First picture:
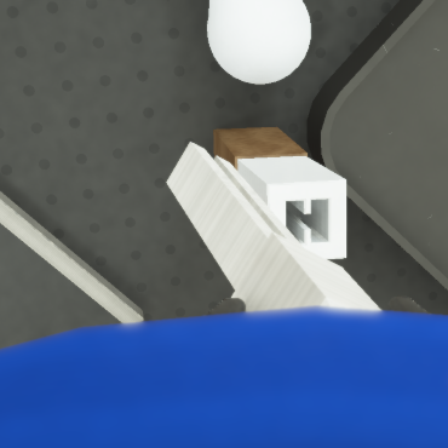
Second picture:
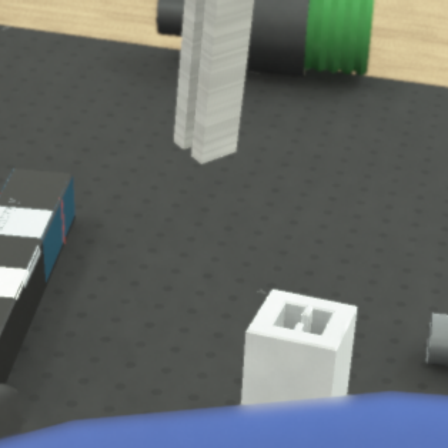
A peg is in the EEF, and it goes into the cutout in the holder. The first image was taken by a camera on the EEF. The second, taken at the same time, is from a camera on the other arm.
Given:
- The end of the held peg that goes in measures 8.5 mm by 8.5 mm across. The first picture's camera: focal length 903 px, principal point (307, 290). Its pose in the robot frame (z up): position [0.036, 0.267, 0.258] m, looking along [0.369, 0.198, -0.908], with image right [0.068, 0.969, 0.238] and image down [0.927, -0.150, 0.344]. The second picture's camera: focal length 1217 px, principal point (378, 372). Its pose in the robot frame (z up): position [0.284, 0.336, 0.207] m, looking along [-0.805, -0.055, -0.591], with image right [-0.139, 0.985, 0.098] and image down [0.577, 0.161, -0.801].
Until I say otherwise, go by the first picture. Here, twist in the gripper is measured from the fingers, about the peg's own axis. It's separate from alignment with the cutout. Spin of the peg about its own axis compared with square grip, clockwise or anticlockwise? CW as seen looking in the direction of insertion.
clockwise
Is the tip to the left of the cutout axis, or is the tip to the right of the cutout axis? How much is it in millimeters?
26.0 mm left
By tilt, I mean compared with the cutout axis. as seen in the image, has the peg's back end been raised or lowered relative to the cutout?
it's been lowered.
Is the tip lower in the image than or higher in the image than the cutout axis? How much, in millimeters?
15.4 mm higher
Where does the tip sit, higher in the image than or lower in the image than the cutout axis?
higher
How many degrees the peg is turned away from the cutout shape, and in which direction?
32° clockwise
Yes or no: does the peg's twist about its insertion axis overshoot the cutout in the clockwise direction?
Yes
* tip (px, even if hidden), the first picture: (197, 171)
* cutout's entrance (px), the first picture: (307, 222)
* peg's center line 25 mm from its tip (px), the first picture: (235, 222)
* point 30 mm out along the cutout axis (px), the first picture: (347, 255)
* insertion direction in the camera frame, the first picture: [-0.24, -0.28, 0.93]
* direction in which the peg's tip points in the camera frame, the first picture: [-0.34, -0.43, 0.84]
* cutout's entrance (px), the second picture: (303, 317)
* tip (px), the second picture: (204, 148)
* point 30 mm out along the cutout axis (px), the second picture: (316, 171)
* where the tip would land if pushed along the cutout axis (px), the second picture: (200, 256)
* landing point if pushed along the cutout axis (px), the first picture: (183, 154)
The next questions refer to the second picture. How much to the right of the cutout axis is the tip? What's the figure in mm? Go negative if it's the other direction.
-20.8
